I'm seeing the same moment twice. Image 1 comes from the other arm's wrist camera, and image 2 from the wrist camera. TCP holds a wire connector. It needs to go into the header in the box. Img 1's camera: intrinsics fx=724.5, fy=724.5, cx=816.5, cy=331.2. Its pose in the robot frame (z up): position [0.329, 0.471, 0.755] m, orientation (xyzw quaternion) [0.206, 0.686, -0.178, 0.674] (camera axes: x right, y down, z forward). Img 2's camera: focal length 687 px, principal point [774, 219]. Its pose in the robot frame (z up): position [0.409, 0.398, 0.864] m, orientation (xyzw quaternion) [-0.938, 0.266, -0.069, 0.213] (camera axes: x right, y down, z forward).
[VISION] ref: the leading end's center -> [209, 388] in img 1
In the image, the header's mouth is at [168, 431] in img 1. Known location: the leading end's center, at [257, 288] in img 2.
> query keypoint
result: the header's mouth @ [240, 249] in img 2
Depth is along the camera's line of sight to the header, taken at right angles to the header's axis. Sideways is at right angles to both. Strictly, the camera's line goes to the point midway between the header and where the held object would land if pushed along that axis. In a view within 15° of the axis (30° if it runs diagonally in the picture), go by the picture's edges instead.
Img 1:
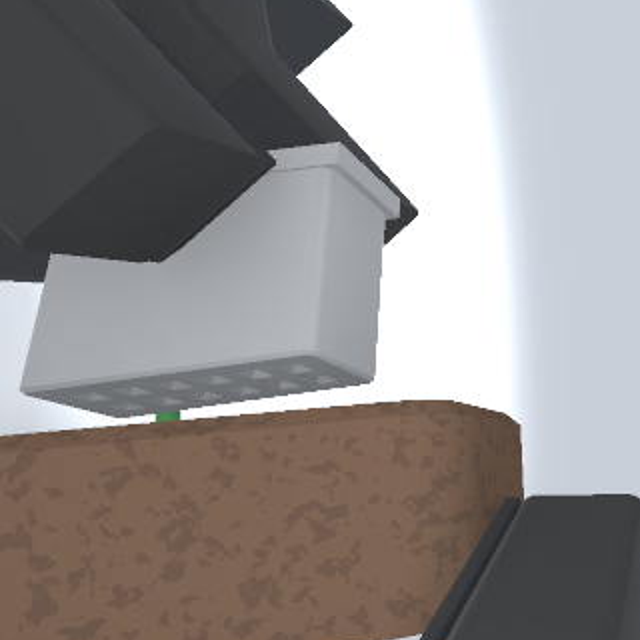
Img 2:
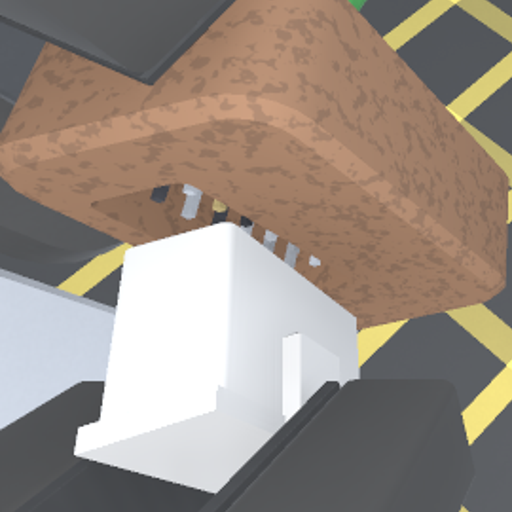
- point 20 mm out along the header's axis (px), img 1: [175, 180]
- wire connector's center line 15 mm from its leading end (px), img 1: [234, 218]
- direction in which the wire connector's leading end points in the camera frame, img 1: [0.15, 0.93, -0.34]
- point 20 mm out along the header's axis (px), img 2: [186, 464]
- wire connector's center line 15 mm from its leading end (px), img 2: [252, 435]
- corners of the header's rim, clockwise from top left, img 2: [83, 204], [184, 181], [359, 283], [282, 300]
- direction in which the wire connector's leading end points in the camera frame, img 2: [-0.35, -0.79, 0.50]
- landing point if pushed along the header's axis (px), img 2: [263, 260]
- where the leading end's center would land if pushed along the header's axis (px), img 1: [209, 427]
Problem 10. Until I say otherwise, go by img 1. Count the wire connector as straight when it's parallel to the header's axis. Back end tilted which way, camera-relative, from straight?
Away from the camera.
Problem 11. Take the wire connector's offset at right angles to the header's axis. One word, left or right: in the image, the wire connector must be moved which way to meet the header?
left
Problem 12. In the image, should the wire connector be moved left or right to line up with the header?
Left
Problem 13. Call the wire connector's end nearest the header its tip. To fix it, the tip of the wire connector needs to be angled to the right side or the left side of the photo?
It needs to be angled to the right side.
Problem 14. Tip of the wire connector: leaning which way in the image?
Left
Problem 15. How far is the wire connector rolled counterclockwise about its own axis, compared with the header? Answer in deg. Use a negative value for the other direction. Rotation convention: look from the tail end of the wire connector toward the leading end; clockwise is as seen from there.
-8
